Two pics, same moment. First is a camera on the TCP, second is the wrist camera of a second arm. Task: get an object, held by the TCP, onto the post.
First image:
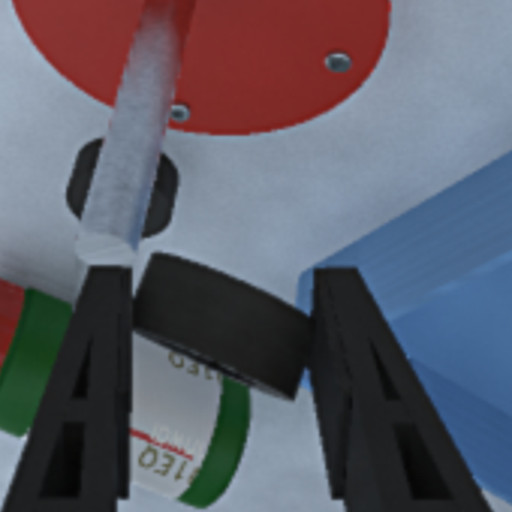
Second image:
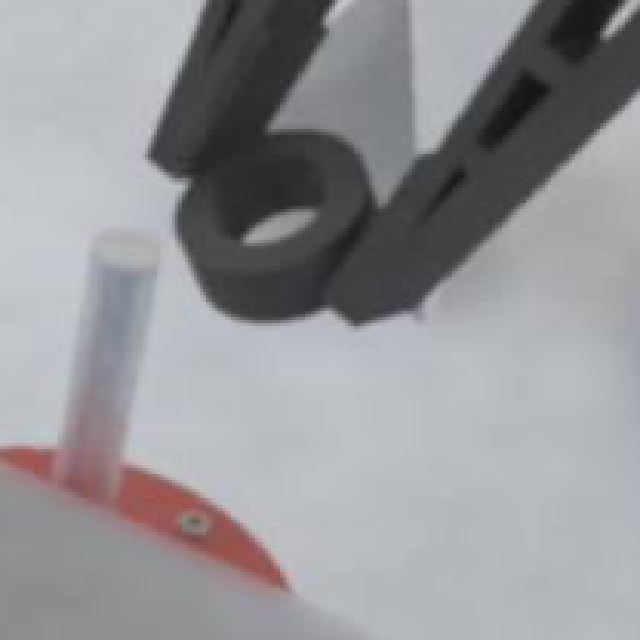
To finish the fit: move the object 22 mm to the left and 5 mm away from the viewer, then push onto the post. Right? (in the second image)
Not yet. Swing the object's back end 24° to the right and 14° away from the viewer, pivoting on its leading end. Then make that move, and push it straight on.
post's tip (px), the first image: (104, 252)
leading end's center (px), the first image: (234, 289)
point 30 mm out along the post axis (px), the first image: (54, 442)
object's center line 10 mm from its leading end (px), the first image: (208, 358)
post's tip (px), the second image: (127, 247)
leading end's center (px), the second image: (290, 253)
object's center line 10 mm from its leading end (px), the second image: (270, 202)
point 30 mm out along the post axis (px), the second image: (160, 61)
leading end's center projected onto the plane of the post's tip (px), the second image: (280, 296)
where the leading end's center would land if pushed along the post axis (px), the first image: (241, 246)

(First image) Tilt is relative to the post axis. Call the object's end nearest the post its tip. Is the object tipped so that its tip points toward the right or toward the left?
Its tip points toward the right.

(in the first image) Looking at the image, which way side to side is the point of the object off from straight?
Right
